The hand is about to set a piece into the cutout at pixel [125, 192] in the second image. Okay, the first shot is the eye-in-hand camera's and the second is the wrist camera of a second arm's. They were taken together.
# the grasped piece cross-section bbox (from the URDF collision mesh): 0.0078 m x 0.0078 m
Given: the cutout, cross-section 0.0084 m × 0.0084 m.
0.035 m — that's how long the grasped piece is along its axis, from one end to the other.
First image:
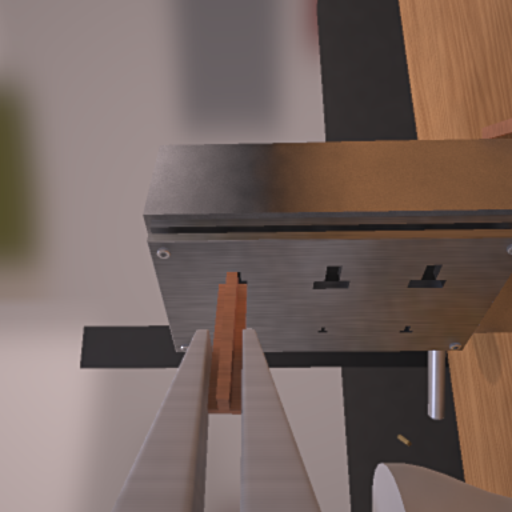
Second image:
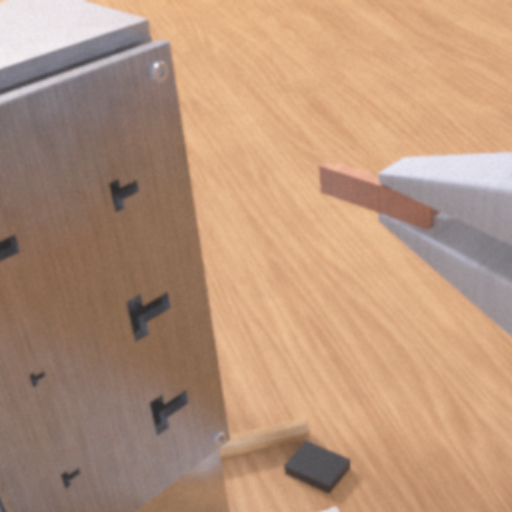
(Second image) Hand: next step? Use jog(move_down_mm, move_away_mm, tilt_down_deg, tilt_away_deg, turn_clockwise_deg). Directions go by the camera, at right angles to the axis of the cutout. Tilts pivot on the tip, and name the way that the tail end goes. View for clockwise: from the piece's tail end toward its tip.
jog(24.3, -33.5, 1, 1, 0)
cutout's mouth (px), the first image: x=236, y=278
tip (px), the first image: x=232, y=280
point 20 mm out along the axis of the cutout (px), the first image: x=235, y=322
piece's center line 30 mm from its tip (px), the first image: x=225, y=384
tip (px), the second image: x=329, y=173
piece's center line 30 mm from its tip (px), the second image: x=420, y=203
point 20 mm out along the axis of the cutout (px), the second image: x=176, y=215
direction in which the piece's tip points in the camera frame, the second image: [-0.75, -0.38, 0.54]
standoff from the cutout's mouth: 33.5 mm
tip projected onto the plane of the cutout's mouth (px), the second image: x=240, y=141
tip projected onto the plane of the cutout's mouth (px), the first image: x=235, y=200
